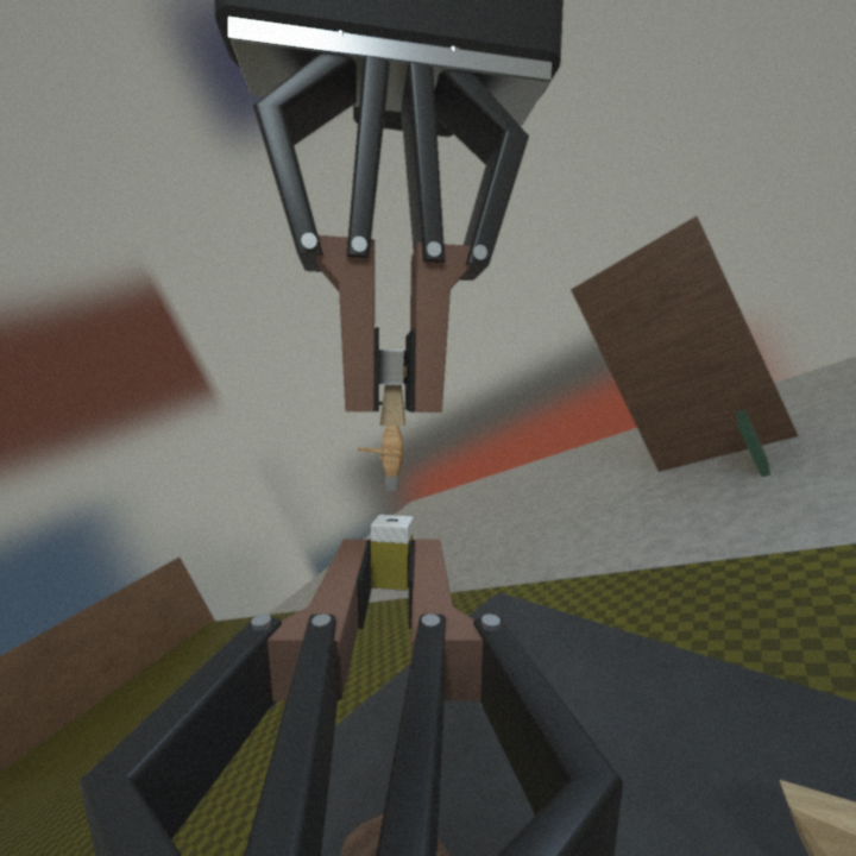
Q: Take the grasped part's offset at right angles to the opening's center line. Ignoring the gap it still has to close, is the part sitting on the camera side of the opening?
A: Yes

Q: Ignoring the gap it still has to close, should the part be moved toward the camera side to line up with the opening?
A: No

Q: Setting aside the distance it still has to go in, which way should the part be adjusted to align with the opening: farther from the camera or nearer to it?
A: Farther
